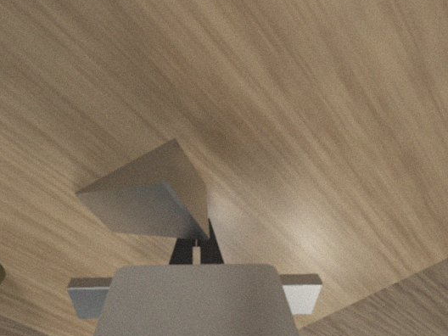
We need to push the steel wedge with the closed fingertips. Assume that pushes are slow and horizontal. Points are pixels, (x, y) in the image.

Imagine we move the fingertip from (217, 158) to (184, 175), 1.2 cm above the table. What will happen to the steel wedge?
It slides along with almost no turn.
